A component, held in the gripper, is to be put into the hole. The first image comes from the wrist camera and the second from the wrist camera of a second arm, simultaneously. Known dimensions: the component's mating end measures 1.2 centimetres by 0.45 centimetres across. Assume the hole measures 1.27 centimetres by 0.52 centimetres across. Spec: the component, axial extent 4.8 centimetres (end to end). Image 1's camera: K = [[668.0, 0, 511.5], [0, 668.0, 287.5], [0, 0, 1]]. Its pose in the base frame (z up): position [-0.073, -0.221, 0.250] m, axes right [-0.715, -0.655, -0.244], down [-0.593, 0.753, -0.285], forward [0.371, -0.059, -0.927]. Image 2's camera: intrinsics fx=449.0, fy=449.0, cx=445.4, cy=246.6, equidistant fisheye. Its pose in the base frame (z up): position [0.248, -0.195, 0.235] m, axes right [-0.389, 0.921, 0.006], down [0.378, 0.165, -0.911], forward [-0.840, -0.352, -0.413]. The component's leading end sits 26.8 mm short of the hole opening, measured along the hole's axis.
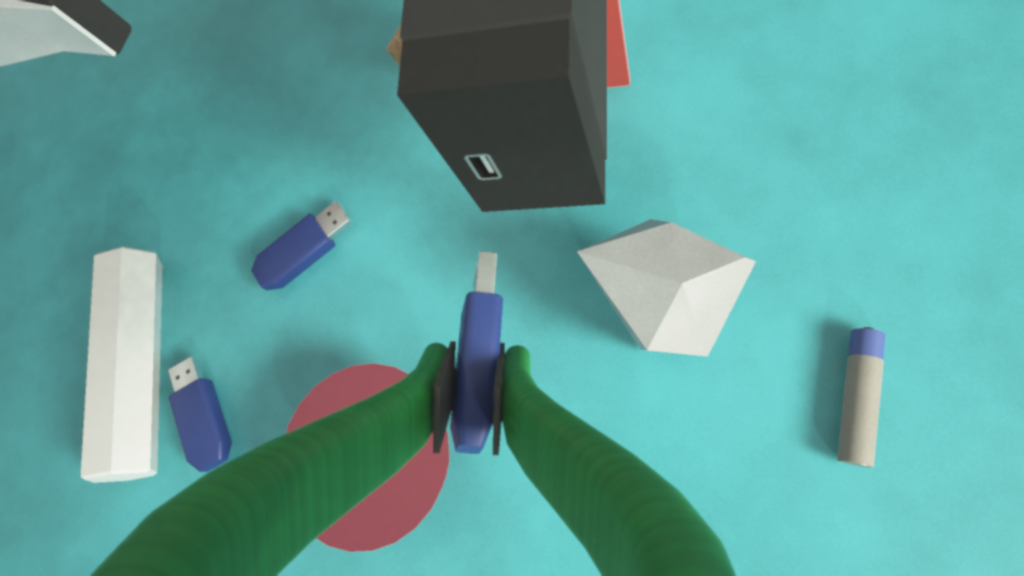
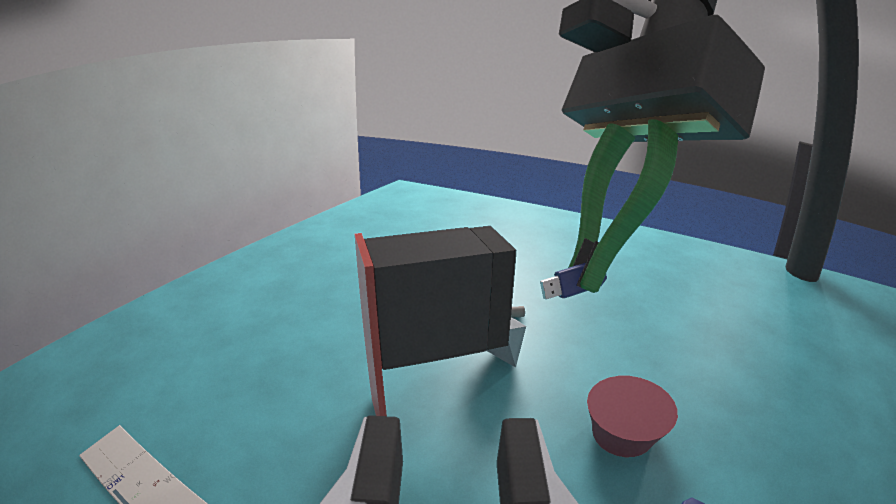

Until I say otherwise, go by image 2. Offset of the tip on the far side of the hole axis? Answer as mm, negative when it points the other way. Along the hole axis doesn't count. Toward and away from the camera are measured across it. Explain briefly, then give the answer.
Image 2: tip at x=542, y=290, hole at x=505, y=298
Image 1: tip at x=485, y=261, hole at x=483, y=167
Let g be the gap along the axis, d the offset away from image 2's camera, and s the offset downward in image 2
s ≈ -1.1 mm
In image 2 it looks 24.2 mm out along the axis: 0.92 g - 0.38 d = 24.2
In image 1 it looks 1.9 mm across the axis (right is positive): 0.96 d - 0.27 s = 1.9
Solving: g = 27.0 mm, d = 1.7 mm
So: 1.7

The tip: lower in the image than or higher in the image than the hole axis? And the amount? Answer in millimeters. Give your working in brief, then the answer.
Tip at x=542, y=290, hole at x=505, y=298
Gap along the axis ≈ 26.8 mm
Pushed straight in, it lands at x=504, y=297
Its miss has a component of 1.7 px up in the image
Scale that way ≈ 1.63 px/mm
Offset = 1.7 / 1.63 = 1.0 mm
So: 1.0 mm higher

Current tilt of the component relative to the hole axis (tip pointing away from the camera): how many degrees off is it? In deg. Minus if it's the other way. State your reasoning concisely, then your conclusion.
Tip at x=542, y=290
20 mm back along its center line: x=569, y=282
If it were straight, that would be at x=569, y=285
The difference has a component of 1.0 px towards the camera
At about 0.77 px/mm, that's 1.0 / 0.77 = 1.3 mm
Its back end leans asin(1.3 / 20) = 4° that way, so its tip points away from the camera
So: 4

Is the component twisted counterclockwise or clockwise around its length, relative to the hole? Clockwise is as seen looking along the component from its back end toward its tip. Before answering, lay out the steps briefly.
Across its tip, its midline runs from x=541, y=281 to x=544, y=299
Matched to the hole, that would run from x=542, y=282 to x=542, y=298
So it's rolled about 23° clockwise
So: Clockwise

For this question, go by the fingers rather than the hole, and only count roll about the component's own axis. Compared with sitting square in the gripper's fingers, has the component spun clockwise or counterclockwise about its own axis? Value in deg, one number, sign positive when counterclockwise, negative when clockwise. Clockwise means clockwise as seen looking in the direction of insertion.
-9
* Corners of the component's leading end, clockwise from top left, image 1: x=479, y=250, x=497, y=252, x=491, y=272, x=474, y=270
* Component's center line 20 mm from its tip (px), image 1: x=479, y=335
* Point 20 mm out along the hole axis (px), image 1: x=479, y=237
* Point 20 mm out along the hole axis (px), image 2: x=534, y=293
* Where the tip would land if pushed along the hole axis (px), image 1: x=490, y=166

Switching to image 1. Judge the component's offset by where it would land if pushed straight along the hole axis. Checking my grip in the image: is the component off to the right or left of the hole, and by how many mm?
Right, 1.9 mm

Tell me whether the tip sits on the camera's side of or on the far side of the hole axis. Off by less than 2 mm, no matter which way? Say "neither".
neither
